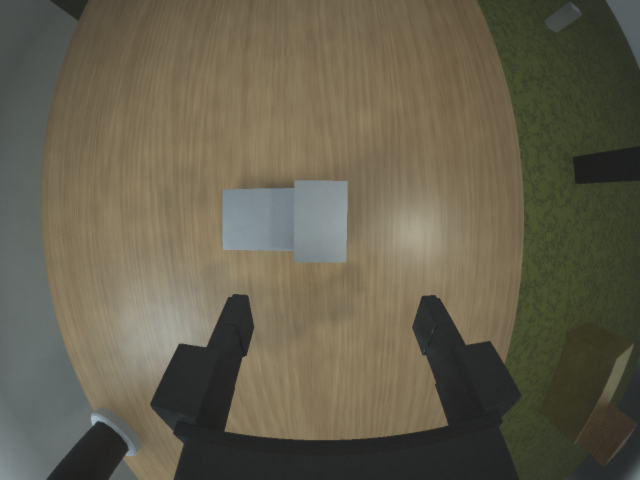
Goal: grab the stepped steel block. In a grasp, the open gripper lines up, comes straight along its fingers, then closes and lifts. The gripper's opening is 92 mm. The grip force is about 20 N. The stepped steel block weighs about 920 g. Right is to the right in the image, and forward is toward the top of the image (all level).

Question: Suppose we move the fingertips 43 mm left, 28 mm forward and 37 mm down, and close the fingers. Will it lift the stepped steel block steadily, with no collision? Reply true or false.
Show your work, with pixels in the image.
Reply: Open fingertips: [204, 251] and [336, 254]
Their height above the table: 32 mm
Way in: a finger hits the stepped steel block at [340, 262].
Answer: false

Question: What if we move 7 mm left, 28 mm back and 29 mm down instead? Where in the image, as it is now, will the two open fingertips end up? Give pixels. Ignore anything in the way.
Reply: [255, 334] and [388, 335]

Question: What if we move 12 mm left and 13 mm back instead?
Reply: [233, 331] and [394, 334]

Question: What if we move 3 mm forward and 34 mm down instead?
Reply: [263, 289] and [399, 290]

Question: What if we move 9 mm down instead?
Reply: [255, 306] and [411, 307]
